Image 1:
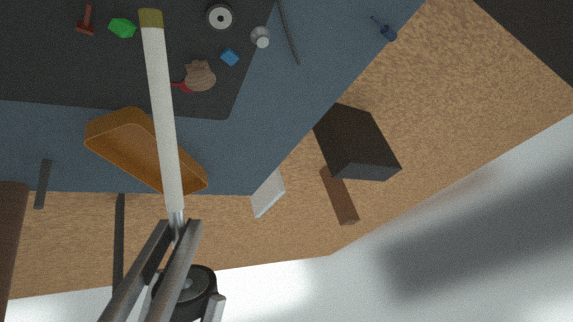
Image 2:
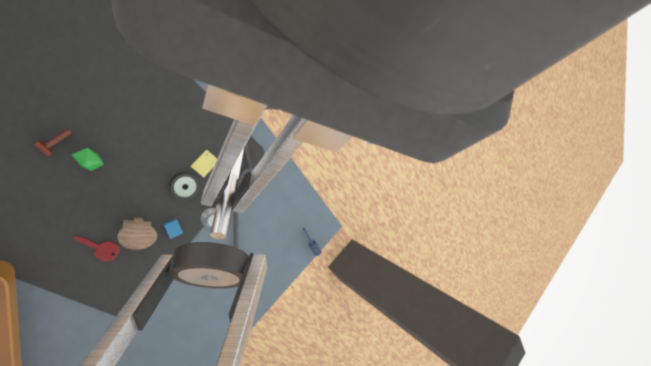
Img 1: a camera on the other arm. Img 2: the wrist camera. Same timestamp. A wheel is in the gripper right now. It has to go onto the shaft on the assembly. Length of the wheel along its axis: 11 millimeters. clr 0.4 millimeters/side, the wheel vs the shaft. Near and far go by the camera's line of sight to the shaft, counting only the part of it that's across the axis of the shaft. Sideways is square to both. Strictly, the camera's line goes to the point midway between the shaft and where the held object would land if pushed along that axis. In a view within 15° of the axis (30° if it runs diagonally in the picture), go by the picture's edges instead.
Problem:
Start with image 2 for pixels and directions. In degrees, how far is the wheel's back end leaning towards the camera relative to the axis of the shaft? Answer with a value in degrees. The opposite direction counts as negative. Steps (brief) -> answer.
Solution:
If it were straight, the wheel would be seen about 70° from end-on
It's seen about 71° from end-on
Its back end leans 71 - 70 = 1° further from the camera, so its leading end points nearer to the camera
Final answer: -1
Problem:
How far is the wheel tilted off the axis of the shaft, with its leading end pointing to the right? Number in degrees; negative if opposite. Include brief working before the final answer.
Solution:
Leading end at (213, 255)
10 mm back along its center line: (209, 275)
If it were straight, that would be at (209, 275)
The difference has a component of 0.1 px to the right
At about 2.16 px/mm, that's 0.1 / 2.16 = 0.0 mm
Its back end leans asin(0.0 / 10) = 0° that way
Final answer: 0
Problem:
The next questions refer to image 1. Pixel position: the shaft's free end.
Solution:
(183, 267)
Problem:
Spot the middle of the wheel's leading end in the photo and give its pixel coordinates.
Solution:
(184, 283)
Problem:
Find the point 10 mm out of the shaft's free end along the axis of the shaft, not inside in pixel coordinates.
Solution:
(184, 282)
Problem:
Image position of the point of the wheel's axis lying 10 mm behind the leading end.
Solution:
(186, 297)
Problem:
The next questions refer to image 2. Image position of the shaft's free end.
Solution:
(218, 235)
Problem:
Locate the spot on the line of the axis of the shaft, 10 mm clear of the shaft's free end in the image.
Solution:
(214, 253)
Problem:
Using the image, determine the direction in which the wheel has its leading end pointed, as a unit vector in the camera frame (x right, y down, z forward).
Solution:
[0.00, -0.84, 0.55]
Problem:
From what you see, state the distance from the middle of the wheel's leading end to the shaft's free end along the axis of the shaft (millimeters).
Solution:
11.0
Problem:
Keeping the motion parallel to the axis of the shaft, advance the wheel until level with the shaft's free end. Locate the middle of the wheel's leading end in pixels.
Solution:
(217, 235)
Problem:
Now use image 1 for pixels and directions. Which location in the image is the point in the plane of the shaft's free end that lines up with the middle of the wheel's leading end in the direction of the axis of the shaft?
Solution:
(182, 267)
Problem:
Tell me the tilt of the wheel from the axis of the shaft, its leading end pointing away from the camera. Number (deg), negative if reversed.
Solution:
0
